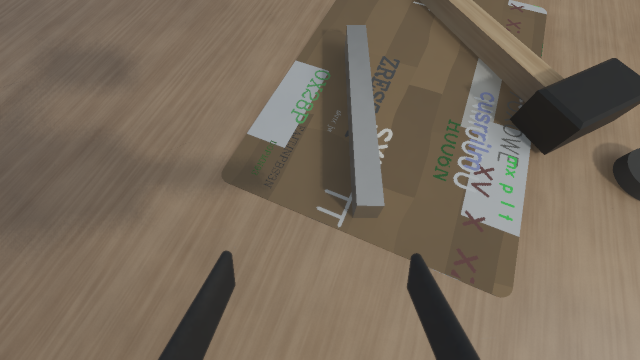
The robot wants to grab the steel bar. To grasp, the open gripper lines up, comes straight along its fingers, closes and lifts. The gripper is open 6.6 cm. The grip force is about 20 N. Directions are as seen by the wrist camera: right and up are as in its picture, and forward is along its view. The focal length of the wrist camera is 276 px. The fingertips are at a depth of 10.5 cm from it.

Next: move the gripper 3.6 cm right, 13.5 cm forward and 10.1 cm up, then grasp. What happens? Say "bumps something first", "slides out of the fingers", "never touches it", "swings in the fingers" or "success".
success

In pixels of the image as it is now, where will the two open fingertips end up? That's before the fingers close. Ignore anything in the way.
(324, 103) and (400, 103)

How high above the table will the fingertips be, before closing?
1.1 cm

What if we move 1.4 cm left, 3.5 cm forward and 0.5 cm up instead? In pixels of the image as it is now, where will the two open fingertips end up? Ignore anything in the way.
(229, 235) and (359, 237)

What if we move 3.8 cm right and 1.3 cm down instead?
(333, 300) and (506, 303)

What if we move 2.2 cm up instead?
(234, 211) and (407, 213)
